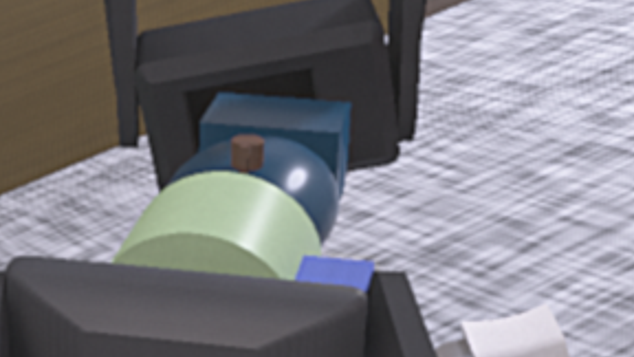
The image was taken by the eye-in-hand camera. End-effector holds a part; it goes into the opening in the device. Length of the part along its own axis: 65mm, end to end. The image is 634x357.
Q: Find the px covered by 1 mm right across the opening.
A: 7.9
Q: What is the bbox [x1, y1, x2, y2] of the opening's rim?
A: [186, 71, 323, 170]
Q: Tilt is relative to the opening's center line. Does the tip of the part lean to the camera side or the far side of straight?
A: It leans to the far side, by 5°.
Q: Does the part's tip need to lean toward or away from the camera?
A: It needs to lean toward the camera.
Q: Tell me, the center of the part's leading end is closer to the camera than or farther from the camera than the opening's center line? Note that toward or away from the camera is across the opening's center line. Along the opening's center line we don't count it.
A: closer
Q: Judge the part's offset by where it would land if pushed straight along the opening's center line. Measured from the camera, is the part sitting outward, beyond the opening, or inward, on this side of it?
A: Inward
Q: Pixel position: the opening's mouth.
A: (255, 121)
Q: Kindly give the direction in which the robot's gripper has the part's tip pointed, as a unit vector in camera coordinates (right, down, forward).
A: [0.22, -0.41, 0.88]
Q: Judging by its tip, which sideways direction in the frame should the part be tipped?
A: Left
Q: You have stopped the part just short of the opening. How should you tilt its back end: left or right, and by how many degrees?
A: Right, 12°
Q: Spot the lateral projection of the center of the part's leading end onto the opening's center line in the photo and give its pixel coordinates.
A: (260, 153)
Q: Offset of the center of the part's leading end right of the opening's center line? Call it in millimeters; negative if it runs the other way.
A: 3.1
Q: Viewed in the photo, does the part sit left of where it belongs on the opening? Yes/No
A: No
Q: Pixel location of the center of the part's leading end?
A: (283, 137)
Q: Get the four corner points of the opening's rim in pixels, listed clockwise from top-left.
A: (186, 94), (311, 71), (323, 147), (200, 170)
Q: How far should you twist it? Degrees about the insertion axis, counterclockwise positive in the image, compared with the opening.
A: +11
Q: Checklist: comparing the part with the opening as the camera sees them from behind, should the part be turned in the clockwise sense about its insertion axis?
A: No
